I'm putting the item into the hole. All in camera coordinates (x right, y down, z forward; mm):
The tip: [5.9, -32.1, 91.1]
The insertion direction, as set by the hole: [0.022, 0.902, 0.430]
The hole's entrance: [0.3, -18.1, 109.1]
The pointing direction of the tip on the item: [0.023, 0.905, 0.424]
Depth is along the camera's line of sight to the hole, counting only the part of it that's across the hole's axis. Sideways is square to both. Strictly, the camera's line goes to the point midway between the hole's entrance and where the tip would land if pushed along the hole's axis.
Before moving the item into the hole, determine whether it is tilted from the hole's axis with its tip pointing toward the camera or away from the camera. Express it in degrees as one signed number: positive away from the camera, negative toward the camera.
-0.4
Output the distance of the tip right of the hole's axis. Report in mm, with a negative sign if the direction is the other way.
+6.2
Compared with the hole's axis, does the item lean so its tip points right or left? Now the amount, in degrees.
0.0°
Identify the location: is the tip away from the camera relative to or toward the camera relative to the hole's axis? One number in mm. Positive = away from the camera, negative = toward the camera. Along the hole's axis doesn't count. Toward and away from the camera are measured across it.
-10.1
